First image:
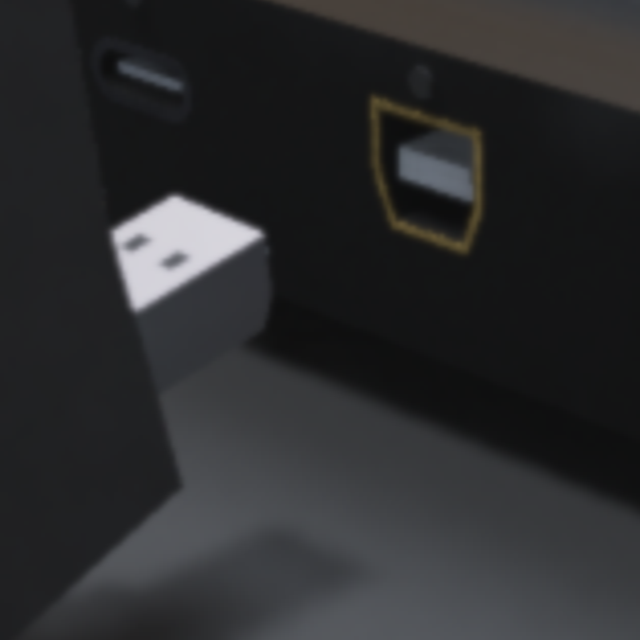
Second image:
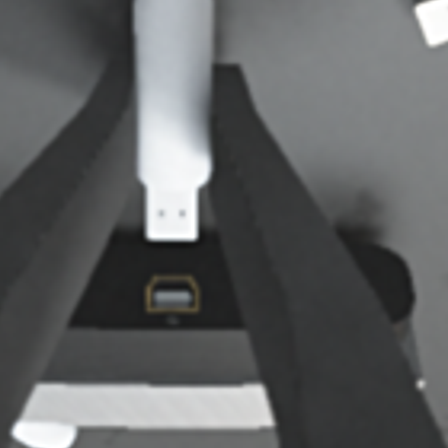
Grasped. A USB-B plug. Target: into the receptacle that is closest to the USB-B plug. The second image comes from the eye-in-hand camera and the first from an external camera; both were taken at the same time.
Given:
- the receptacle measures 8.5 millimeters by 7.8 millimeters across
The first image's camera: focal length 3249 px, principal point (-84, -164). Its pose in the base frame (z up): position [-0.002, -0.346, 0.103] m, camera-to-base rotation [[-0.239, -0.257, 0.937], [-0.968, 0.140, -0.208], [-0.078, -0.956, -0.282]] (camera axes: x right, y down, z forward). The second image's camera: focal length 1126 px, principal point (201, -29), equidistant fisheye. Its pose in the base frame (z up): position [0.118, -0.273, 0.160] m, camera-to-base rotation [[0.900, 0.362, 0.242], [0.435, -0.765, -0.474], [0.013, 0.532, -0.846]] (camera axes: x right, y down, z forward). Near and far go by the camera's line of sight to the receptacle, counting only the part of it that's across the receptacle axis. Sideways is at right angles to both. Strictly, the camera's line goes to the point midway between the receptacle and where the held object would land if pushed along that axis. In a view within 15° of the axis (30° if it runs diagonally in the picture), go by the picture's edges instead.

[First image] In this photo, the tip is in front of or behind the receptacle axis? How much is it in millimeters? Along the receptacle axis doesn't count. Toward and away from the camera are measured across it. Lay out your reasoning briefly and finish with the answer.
The first image: tip at (228, 263), receptacle at (427, 177)
The second image: tip at (172, 226), receptacle at (172, 293)
Let g be the gap along the axis, d the offset away from the first image's camera, and s the offset downward in the first image
s ≈ 0.0 mm
In the first image it looks 13.6 mm out along the axis: 0.74 g + 0.67 d = 13.6
In the second image it looks 0.0 mm across the axis (right is positive): 0.86 d - 0.51 s = 0.0
Solving: g = 18.4 mm, d = 0.0 mm
Answer: 0.0 mm

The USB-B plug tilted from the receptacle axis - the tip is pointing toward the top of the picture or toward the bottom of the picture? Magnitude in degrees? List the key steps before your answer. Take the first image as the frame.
Tip at (228, 263)
10 mm back along its center line: (111, 333)
If it were straight, that would be at (110, 315)
The difference has a component of 17.8 px toward the bottom of the picture
At about 16.65 px/mm, that's 17.8 / 16.65 = 1.1 mm
Its tail end leans asin(1.1 / 10) = 6° that way, so its tip points toward the top of the picture
Answer: 6° up

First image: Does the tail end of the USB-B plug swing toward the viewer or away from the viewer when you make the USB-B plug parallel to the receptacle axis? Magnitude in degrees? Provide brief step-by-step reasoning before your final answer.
Tip at (228, 263)
10 mm back along its center line: (111, 333)
If it were straight, that would be at (110, 315)
The difference has a component of 6.7 px away from the viewer
At about 9.61 px/mm, that's 6.7 / 9.61 = 0.7 mm
Its tail end leans asin(0.7 / 10) = 4° that way, so its tip points toward the viewer
Answer: 4° toward
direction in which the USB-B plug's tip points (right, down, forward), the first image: [0.76, -0.35, 0.54]
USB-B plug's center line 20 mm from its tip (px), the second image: (173, 133)
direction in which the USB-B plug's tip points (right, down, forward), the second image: [-0.02, 0.91, 0.42]
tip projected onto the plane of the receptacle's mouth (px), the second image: (172, 293)
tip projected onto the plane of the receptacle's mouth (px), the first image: (426, 177)

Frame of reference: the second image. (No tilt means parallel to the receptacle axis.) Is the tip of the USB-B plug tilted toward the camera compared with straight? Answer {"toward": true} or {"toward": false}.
{"toward": true}
